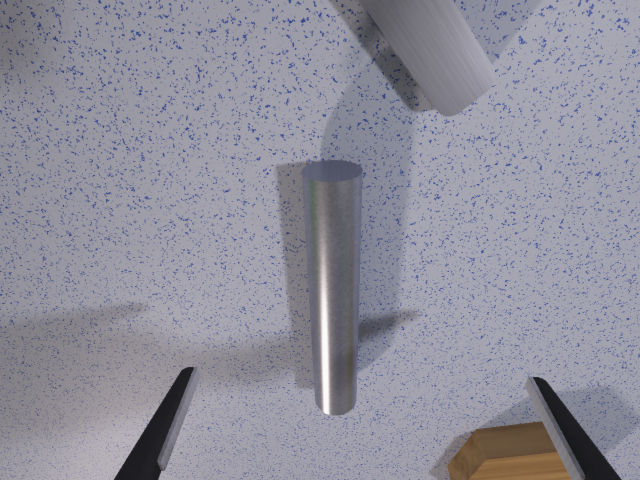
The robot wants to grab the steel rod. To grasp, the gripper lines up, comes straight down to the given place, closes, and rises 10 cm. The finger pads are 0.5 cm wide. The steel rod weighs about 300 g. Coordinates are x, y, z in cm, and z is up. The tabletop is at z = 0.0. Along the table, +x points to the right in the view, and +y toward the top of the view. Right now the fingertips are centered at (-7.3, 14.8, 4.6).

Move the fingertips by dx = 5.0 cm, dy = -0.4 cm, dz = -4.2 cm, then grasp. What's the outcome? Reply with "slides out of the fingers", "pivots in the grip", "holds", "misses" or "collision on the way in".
collision on the way in

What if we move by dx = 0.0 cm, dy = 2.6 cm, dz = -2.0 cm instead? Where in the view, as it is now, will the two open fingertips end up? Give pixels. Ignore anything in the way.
(205, 272) and (521, 279)

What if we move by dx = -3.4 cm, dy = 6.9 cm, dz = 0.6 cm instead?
(1, 186) and (464, 192)
